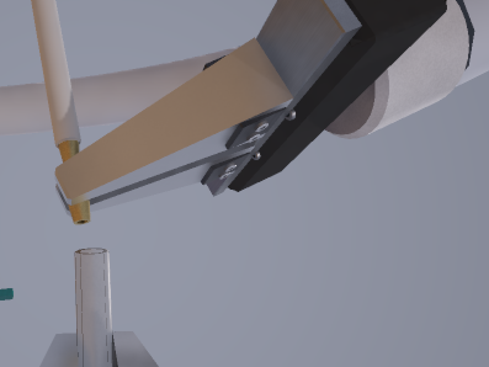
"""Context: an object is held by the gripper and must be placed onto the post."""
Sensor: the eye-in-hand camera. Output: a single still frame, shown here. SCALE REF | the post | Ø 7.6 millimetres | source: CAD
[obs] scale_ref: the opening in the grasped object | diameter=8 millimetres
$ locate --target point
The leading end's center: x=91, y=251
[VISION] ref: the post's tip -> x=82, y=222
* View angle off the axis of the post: 74°
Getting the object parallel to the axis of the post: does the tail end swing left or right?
Right
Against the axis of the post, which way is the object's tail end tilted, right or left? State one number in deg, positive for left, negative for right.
+8
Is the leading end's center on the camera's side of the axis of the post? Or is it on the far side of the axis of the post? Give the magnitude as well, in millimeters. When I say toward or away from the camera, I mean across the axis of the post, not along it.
Camera's side, 1 mm
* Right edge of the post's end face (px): x=90, y=220
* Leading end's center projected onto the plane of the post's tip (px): x=86, y=220
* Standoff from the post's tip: 11 mm
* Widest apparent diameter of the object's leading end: 35 px
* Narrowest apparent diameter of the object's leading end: 6 px
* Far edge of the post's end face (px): x=82, y=224
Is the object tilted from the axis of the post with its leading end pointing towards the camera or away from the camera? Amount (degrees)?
Towards, 2°
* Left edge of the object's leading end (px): x=74, y=251
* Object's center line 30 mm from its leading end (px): x=94, y=342
